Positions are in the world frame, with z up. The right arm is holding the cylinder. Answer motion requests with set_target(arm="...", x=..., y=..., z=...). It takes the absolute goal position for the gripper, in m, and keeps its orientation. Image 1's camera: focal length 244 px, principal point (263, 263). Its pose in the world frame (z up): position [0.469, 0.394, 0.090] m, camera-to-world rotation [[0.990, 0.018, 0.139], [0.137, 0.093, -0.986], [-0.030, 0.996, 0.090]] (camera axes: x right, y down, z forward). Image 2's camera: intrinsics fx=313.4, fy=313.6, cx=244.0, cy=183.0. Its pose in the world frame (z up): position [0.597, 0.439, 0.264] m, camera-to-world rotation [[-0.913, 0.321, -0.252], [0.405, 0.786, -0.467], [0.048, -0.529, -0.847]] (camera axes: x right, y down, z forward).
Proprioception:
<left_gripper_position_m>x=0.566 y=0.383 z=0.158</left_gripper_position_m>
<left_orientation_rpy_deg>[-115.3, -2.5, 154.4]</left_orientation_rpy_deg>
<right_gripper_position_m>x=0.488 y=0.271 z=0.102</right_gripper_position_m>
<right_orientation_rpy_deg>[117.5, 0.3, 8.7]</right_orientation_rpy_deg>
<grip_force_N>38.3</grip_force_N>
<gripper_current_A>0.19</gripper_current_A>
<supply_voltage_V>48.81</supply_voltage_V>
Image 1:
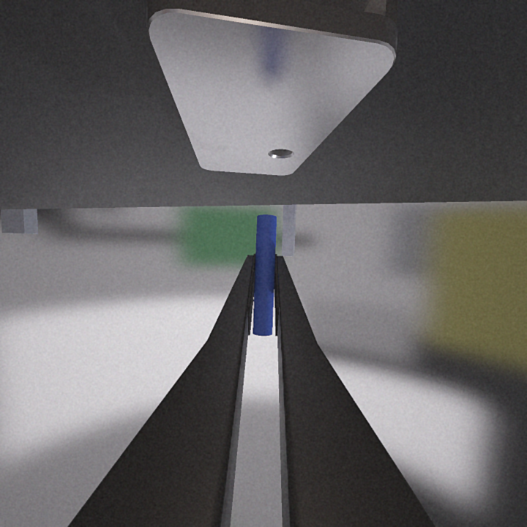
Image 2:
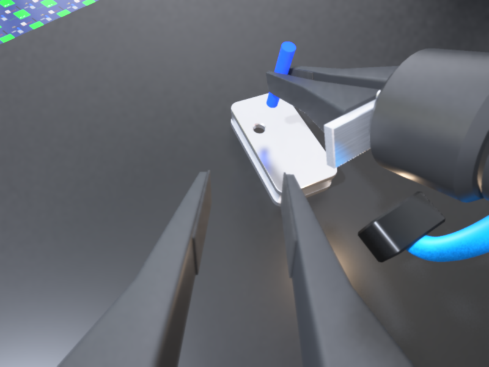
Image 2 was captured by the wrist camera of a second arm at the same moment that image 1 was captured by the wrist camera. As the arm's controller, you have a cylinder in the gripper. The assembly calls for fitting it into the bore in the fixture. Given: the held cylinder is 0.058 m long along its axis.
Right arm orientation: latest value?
[117.5, 0.3, 8.7]
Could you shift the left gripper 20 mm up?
set_target(arm="left", x=0.566, y=0.383, z=0.178)
